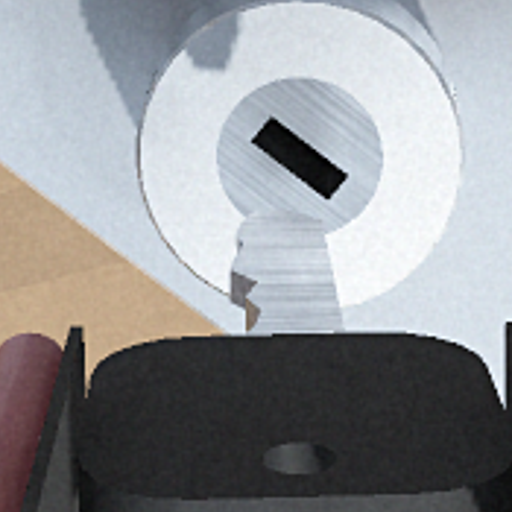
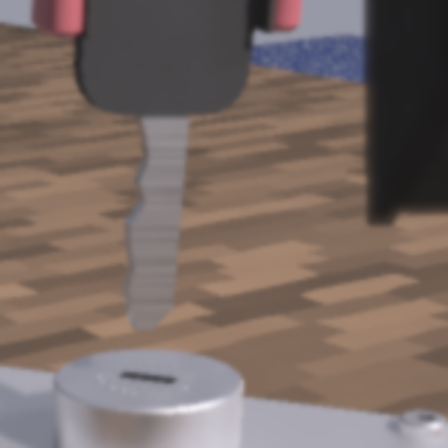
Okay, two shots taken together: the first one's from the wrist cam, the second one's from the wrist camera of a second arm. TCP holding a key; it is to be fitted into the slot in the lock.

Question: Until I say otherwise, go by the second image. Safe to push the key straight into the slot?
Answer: No. Tilt the key's rear end 2.8° left and 3.8° towards the camera, pivoting on its tip. Turn it 39.0° clockwise, as seen from its rear end. Shift the key 1.0 mm right and 3.3 mm away from the camera. Then slide it straight in.
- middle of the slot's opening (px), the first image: [299, 158]
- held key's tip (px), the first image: [270, 224]
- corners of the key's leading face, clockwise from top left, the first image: [255, 210], [285, 209], [285, 239], [256, 239]
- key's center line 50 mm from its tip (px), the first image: [301, 502]
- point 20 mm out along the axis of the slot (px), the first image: [294, 241]
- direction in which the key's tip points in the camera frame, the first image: [-0.03, -0.12, 0.99]
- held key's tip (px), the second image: [142, 328]
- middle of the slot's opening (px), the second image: [147, 377]
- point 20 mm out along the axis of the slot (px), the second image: [151, 241]
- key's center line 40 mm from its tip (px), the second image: [165, 31]
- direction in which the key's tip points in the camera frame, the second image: [-0.03, 0.93, 0.36]
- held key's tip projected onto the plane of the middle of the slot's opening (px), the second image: [140, 385]
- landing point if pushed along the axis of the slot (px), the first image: [274, 190]

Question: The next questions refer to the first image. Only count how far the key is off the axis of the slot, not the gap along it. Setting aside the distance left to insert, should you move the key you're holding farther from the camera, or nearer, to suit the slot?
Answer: Nearer

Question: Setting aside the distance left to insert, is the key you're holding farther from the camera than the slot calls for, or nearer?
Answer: Farther
